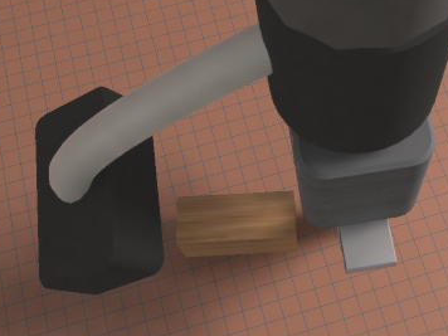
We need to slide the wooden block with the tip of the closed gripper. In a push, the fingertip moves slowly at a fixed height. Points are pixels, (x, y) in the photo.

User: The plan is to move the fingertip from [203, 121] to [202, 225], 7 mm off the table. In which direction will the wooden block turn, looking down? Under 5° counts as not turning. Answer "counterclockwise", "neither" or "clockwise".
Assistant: counterclockwise
